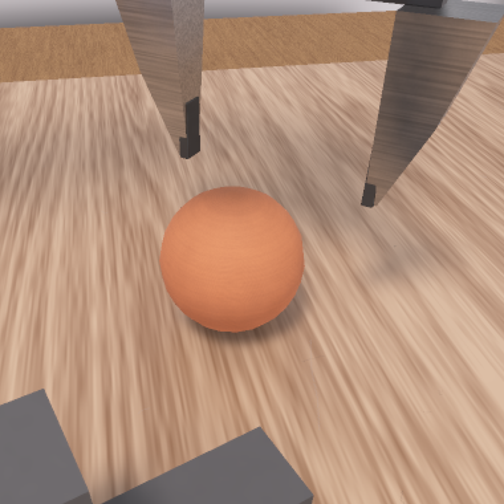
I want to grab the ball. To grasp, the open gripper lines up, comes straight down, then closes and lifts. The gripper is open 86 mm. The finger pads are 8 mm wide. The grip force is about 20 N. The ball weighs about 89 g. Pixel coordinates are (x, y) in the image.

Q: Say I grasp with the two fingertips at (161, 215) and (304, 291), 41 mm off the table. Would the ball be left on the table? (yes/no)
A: no
